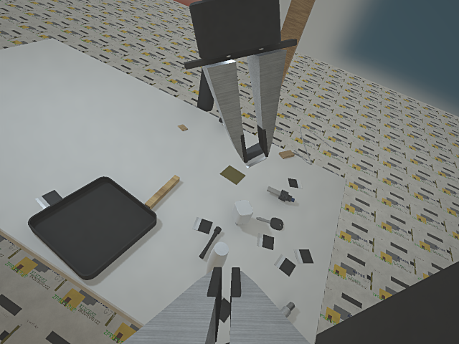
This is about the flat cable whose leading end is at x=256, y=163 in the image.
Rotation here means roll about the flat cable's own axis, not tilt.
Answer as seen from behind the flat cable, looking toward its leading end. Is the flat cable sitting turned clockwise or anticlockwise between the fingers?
clockwise
